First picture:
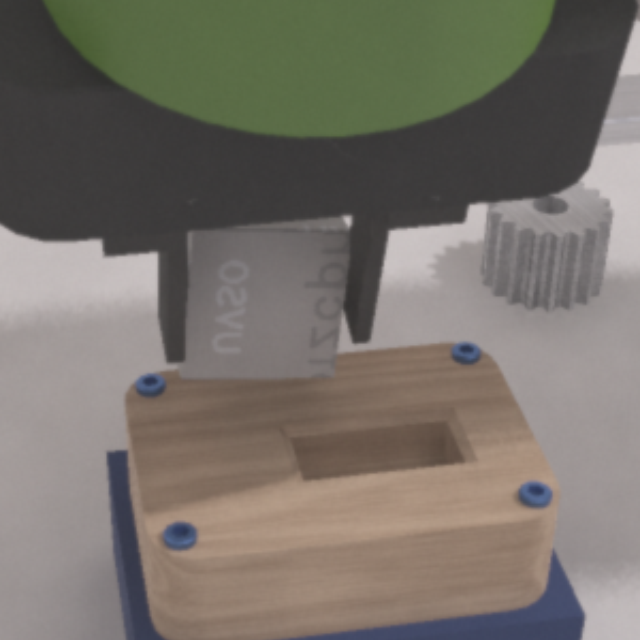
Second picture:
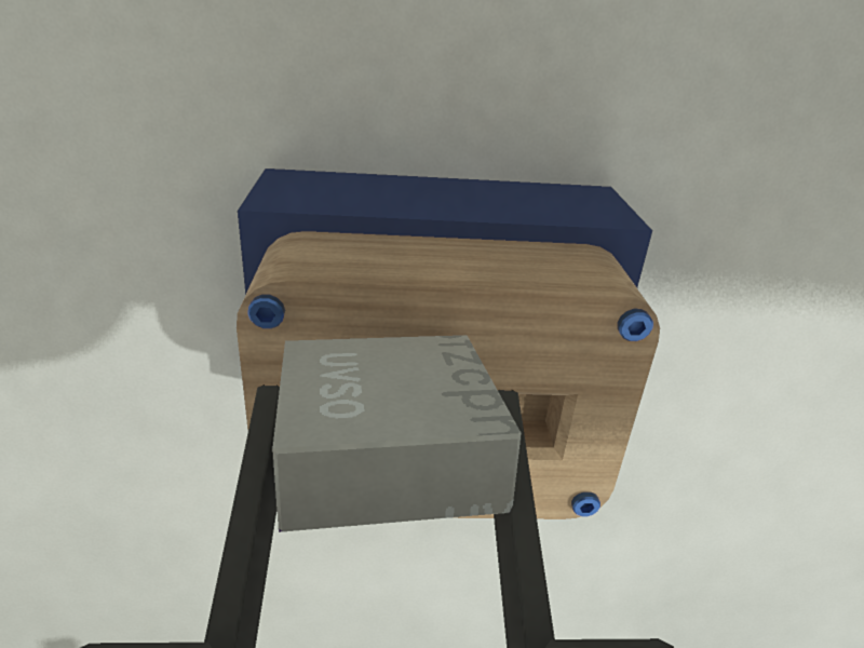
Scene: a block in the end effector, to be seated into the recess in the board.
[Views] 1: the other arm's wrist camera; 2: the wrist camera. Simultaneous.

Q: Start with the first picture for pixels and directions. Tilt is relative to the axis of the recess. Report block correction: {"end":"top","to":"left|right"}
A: {"end":"top","to":"left"}
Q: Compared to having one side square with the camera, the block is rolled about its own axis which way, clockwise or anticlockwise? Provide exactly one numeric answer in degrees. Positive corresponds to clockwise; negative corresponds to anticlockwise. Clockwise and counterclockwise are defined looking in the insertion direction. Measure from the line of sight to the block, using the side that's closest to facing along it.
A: -13
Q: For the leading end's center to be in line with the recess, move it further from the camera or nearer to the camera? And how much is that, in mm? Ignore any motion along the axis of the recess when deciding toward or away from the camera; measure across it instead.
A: Nearer, 13 mm
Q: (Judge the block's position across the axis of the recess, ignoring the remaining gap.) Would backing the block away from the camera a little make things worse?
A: Yes
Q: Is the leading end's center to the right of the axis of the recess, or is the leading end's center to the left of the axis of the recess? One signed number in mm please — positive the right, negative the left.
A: -24
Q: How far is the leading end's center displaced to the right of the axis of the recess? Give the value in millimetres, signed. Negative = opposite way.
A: -24
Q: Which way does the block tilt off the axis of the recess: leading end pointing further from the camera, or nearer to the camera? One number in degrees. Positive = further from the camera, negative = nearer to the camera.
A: -9
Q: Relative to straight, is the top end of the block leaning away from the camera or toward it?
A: It leans 9 degrees away from the camera.
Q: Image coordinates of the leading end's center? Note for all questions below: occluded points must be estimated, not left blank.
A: (252, 365)
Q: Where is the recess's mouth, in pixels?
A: (377, 443)
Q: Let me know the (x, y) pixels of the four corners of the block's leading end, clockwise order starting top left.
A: (174, 352), (317, 352), (330, 378), (182, 379)
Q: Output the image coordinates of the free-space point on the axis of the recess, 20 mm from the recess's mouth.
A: (382, 355)
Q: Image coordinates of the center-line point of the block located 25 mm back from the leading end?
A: (264, 243)
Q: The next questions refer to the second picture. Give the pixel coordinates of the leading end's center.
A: (377, 369)
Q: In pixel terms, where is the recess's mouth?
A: (483, 426)
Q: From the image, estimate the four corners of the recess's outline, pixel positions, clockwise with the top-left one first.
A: (406, 396), (567, 400), (555, 453), (403, 450)
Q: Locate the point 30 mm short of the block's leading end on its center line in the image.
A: (400, 483)
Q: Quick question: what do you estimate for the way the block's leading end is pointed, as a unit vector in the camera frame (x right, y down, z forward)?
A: [-0.17, -0.39, 0.91]
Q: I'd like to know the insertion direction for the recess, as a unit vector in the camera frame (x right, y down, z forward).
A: [-0.04, -0.51, 0.86]
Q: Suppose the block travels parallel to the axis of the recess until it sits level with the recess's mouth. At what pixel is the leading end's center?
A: (379, 344)
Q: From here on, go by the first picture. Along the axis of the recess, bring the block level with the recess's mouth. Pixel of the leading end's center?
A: (252, 397)
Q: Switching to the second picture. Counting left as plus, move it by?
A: -18 mm
